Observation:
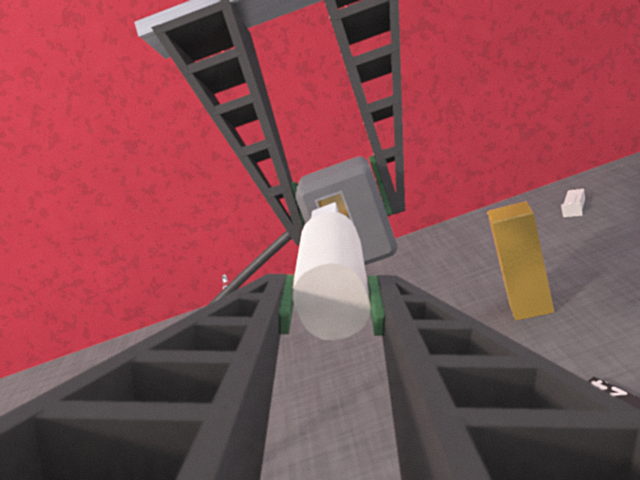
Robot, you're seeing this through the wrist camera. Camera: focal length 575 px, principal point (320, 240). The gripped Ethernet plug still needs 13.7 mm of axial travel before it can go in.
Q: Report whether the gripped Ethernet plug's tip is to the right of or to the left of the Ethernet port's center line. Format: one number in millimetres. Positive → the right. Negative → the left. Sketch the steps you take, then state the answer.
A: Tip at (331, 225), Ethernet port at (335, 216)
Gap along the axis ≈ 13.7 mm
Pushed straight in, it lands at (331, 213)
Its miss has a component of 4.4 px to the left
Scale that way ≈ 3.38 px/mm
Offset = 4.4 / 3.38 = 1.3 mm
=> -1.3
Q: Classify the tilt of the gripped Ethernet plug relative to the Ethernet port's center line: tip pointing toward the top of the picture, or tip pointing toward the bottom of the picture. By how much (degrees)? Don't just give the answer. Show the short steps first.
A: Tip at (331, 225)
50 mm back along its center line: (331, 297)
If it were straight, that would be at (331, 297)
The difference has a component of 0.0 px toward the top of the picture
At about 4.87 px/mm, that's 0.0 / 4.87 = 0.0 mm
Its tail end leans asin(0.0 / 50) = 0° that way
=> 0 degrees
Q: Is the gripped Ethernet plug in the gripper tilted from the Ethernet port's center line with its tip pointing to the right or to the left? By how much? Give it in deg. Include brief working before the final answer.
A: Tip at (331, 225)
50 mm back along its center line: (331, 297)
If it were straight, that would be at (331, 297)
The difference has a component of 0.0 px to the left
At about 5.26 px/mm, that's 0.0 / 5.26 = 0.0 mm
Its tail end leans asin(0.0 / 50) = 0° that way
=> 0 degrees
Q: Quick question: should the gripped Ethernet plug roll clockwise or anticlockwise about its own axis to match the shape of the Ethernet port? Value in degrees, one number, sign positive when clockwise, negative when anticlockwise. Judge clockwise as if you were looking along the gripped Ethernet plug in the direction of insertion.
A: 1
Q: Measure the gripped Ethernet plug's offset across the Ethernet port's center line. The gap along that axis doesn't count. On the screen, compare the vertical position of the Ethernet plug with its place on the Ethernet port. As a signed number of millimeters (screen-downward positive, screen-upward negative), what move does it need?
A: +0.9 mm
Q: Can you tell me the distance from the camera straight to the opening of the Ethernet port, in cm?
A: 17.1 cm
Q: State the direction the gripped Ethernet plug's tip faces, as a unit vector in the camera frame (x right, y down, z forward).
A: [0.02, -0.30, 0.95]
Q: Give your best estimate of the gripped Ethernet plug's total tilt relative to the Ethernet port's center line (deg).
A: 0
